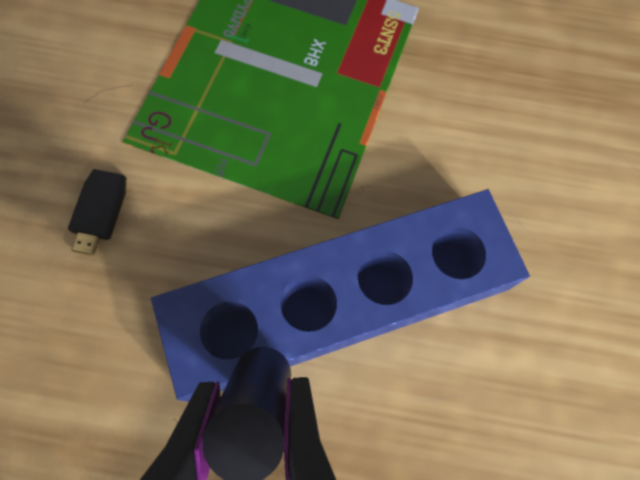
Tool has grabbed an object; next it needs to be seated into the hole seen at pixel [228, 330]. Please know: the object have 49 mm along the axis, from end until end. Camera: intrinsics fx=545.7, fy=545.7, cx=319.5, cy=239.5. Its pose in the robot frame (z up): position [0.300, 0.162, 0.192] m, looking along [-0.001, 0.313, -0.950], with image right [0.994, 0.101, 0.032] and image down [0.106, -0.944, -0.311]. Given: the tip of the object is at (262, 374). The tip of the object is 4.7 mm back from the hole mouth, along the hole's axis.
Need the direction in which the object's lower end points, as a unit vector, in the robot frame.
[-0.03, 0.35, -0.94]
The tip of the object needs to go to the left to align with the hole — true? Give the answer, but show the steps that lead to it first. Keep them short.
Lower end at (262, 374), hole at (228, 330)
Gap along the axis ≈ 4.7 mm
Pushed straight in, it lands at (263, 376)
Its miss has a component of 36.8 px to the right
Scale that way ≈ 3.27 px/mm
Offset = 36.8 / 3.27 = 11.3 mm
Final answer: Yes
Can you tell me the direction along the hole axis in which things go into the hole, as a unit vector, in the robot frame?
[0.00, 0.00, -1.00]
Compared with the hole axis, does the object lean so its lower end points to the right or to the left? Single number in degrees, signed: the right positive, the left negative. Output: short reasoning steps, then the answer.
Lower end at (262, 374)
30 mm back along its center line: (252, 411)
If it were straight, that would be at (254, 365)
The difference has a component of 0.8 px to the left
At about 4.16 px/mm, that's 0.8 / 4.16 = 0.2 mm
Its top leans asin(0.2 / 30) = 0° that way
Final answer: 0
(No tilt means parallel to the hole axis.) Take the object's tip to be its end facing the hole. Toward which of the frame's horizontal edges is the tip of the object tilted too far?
Toward the top edge
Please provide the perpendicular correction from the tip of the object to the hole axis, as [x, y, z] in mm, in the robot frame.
[-12.6, 12.7, 0.0]
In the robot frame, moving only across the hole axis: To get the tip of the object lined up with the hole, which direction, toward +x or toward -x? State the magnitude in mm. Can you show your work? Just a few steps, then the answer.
Move to the right ≈ -11.2 mm, along [0.99, 0.10, 0.00]
Move toward the bottom of the picture ≈ -13.9 mm, along [0.10, -0.99, 0.00]
x: -11.2 × 0.99 + -13.9 × 0.1 = -12.5 mm
Final answer: -x, 12.5 mm
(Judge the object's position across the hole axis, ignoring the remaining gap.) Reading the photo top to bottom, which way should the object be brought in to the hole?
Toward the top
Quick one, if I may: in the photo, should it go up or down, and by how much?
Up, 13.9 mm
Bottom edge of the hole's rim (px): (227, 359)
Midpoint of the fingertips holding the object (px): (254, 399)
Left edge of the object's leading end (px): (234, 374)
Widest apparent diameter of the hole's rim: 60 px
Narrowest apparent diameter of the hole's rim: 57 px
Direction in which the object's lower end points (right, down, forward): [-0.02, -0.04, 1.00]
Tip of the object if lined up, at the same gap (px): (227, 327)
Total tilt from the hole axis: 21°
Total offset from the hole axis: 17.8 mm
